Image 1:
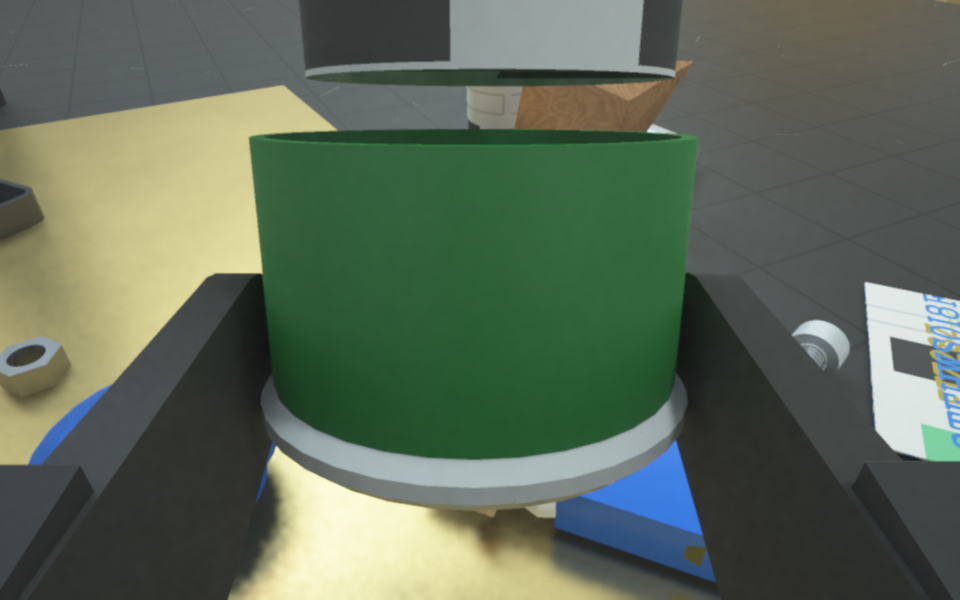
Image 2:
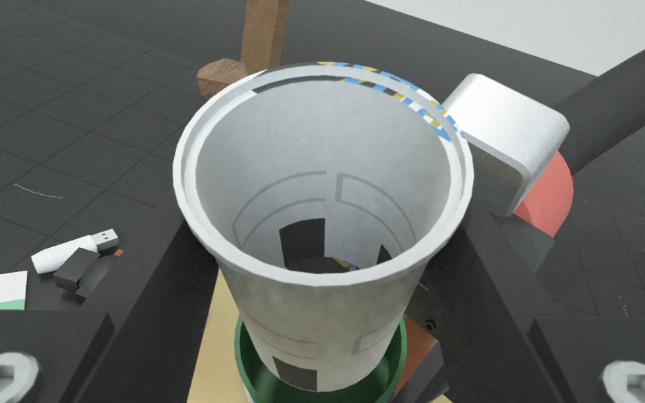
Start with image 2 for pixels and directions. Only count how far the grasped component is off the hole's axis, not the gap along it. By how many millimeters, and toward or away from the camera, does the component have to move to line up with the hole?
2 mm toward the camera.
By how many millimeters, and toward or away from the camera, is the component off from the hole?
2 mm away from the camera.
